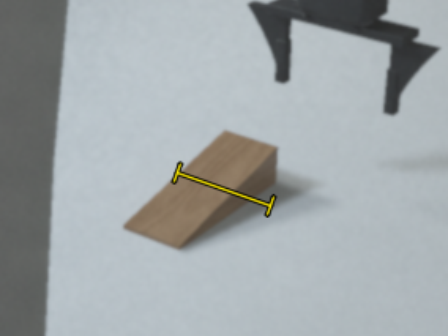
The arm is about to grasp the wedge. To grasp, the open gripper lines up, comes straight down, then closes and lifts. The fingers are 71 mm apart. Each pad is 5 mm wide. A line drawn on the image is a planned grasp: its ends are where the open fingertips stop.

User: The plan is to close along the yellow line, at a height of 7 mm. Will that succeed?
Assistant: Yes.
